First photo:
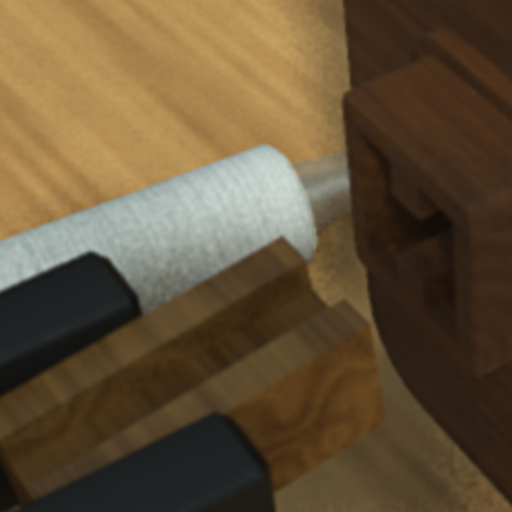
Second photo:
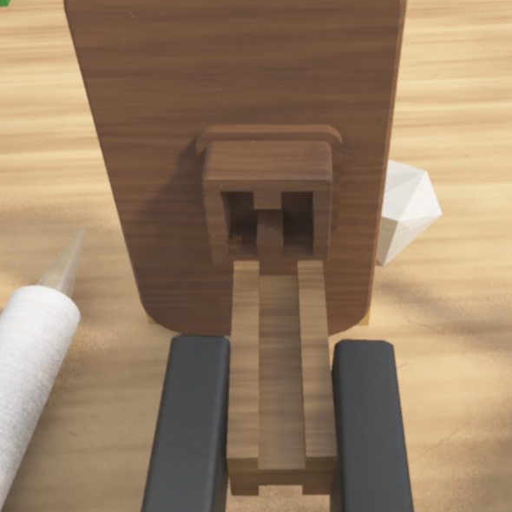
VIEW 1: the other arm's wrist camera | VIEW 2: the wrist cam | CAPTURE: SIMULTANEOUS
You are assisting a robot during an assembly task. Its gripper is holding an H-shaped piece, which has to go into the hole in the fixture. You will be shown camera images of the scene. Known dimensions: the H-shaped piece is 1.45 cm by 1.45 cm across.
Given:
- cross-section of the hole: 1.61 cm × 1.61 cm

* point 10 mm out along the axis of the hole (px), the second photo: [266, 267]

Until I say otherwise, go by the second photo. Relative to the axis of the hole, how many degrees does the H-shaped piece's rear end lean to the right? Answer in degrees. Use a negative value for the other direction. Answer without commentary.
2.6
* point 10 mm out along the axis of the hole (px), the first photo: [318, 280]
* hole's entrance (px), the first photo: [407, 237]
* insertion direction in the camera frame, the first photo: [0.83, -0.42, 0.36]

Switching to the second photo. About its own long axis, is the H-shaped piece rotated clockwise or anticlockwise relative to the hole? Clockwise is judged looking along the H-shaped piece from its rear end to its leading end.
clockwise

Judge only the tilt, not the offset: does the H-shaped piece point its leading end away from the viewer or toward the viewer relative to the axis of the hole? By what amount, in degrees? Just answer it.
toward, 4.7 degrees

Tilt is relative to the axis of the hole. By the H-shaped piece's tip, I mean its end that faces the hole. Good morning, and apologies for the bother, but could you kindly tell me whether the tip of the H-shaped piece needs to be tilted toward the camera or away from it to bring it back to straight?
Away

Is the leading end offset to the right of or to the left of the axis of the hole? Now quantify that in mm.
right, 2 mm
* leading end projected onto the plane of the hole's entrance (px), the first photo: [420, 287]
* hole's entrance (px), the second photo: [268, 225]
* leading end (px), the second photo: [277, 286]
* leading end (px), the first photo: [335, 329]
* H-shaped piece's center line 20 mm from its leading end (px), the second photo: [279, 394]
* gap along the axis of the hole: 10 mm

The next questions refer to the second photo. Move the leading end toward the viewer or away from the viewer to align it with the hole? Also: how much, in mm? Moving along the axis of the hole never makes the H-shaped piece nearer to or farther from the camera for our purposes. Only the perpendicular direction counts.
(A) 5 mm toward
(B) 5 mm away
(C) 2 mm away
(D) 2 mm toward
A

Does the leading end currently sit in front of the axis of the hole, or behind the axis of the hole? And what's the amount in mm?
behind, 5 mm
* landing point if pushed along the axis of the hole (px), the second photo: [279, 245]
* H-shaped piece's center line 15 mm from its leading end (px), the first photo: [201, 410]

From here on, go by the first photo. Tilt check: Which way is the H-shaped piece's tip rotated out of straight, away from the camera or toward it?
The tip is rotated 2.0° toward the camera.

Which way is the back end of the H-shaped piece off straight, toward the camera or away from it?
Away from the camera, by 2.0°.
